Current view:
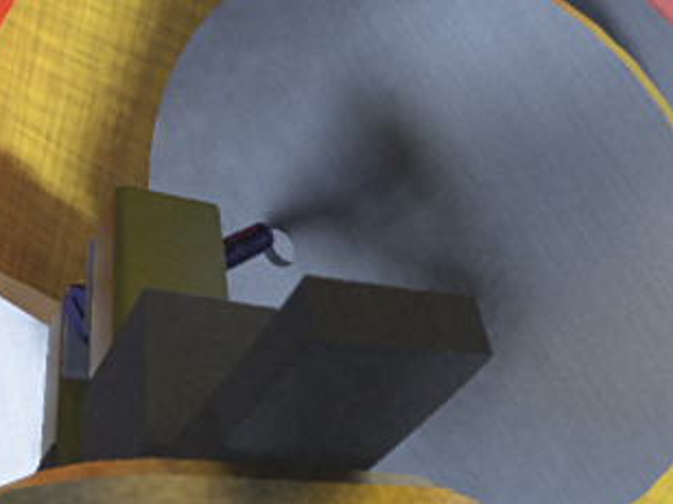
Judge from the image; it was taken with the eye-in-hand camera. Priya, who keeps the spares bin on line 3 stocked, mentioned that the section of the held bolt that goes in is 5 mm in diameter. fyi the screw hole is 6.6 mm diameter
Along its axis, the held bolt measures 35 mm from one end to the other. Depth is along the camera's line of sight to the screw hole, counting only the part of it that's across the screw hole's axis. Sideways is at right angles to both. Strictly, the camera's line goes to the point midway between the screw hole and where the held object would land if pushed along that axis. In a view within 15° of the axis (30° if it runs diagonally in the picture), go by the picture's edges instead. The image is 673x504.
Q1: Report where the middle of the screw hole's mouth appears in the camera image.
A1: [277, 248]

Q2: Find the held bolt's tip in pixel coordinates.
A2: [263, 236]

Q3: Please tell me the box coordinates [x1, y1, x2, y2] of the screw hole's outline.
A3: [261, 229, 294, 267]

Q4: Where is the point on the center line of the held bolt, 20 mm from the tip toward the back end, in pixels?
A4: [168, 280]

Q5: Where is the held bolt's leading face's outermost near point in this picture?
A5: [272, 230]

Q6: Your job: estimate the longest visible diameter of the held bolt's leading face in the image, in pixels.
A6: 30

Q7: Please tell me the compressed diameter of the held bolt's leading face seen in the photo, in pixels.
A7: 21

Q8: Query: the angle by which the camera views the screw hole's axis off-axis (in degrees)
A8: 46

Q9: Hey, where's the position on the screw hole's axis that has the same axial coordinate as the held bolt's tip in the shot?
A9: [276, 249]

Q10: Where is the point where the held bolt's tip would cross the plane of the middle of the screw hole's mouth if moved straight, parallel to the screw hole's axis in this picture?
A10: [264, 235]

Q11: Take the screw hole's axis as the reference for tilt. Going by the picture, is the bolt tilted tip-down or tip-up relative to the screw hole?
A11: tip-down

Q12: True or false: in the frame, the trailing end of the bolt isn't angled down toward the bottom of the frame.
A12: True

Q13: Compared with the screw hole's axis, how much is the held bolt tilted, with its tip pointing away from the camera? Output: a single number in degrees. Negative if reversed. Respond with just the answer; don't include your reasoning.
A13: -1

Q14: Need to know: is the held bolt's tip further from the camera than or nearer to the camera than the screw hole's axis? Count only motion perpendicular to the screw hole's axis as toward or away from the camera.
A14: Further

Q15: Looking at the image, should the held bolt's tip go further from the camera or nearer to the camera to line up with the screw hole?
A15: Nearer
